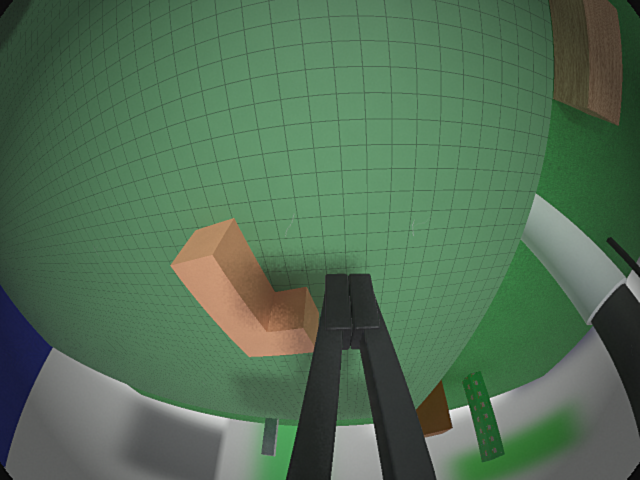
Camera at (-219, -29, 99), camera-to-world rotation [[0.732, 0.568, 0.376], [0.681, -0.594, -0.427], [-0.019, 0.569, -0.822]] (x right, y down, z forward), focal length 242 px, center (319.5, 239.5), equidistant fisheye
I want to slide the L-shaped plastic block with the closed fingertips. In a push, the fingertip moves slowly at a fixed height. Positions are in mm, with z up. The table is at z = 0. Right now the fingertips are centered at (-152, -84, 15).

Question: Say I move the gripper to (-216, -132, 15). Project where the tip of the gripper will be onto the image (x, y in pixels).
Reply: (192, 268)

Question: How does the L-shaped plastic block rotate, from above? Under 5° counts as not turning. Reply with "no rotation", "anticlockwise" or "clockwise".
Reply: anticlockwise
